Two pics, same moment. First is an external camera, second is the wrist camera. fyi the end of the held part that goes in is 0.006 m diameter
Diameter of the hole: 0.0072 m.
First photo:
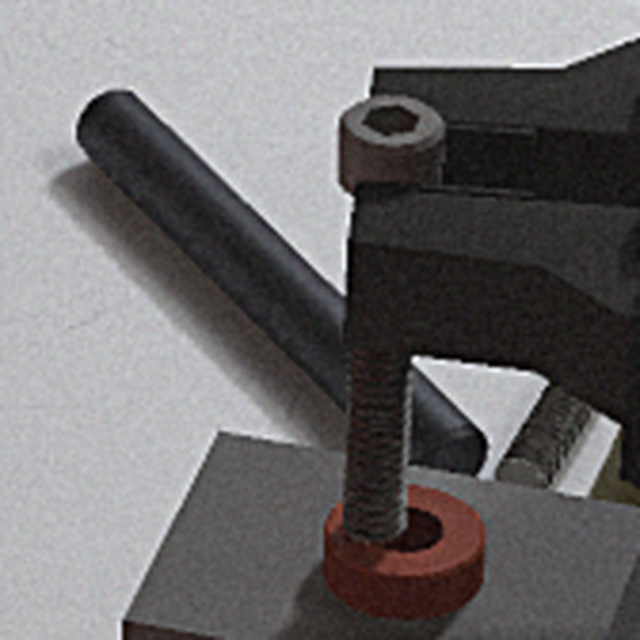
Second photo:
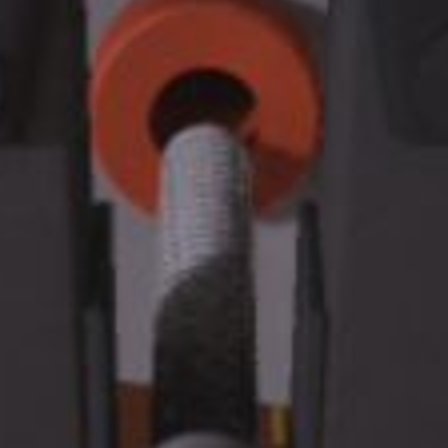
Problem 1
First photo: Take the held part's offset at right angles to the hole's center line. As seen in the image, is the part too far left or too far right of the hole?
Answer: Too far left
